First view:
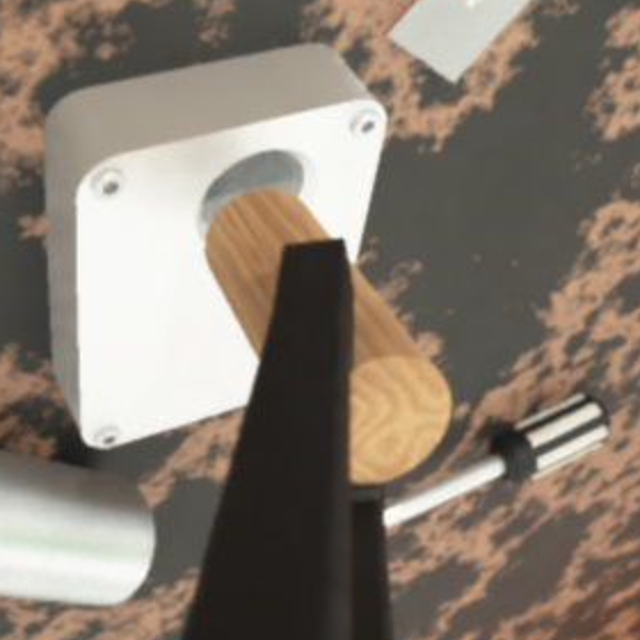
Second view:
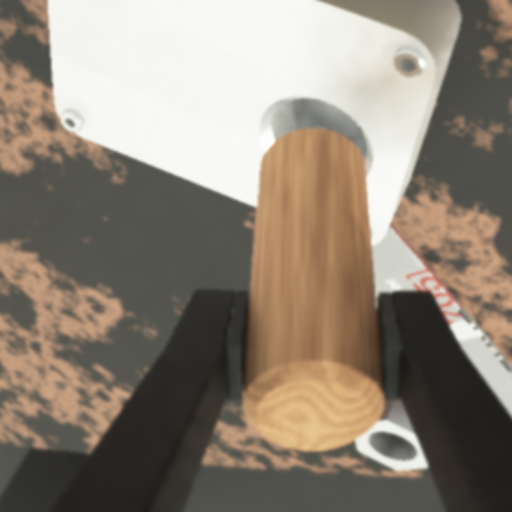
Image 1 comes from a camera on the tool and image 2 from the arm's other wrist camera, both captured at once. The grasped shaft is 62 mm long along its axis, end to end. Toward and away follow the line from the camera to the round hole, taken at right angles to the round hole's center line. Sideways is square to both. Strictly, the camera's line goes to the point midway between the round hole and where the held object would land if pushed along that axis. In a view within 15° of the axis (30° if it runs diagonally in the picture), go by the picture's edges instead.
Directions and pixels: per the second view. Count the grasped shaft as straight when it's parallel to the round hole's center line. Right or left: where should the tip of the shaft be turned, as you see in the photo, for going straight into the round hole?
right

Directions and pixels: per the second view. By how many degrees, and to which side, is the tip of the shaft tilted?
17.0° to the left

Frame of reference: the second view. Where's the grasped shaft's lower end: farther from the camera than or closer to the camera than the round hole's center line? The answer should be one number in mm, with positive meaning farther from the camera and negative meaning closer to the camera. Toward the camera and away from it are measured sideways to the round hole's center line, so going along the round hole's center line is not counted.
-6.2

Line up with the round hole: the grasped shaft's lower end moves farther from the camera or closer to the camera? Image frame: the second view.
farther

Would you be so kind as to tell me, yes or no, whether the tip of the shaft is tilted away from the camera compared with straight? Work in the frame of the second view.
Yes

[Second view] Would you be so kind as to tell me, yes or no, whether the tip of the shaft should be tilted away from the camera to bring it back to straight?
No

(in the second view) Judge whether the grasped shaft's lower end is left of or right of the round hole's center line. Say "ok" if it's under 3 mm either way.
ok

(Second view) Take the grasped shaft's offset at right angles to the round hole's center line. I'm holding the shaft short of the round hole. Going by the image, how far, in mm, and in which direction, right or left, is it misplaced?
1.7 mm, right
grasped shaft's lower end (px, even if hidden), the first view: [258, 237]
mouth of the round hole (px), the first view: [257, 201]
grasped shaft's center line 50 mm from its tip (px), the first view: [354, 383]
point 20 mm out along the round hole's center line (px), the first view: [306, 273]
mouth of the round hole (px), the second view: [315, 145]
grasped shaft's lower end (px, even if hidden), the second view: [312, 166]
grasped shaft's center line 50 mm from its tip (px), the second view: [313, 355]
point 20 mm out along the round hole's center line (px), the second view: [278, 208]
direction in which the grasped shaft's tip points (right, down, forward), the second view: [-0.01, -0.64, 0.77]
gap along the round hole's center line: 11.4 mm
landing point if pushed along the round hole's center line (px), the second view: [332, 131]
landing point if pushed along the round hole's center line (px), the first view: [231, 197]
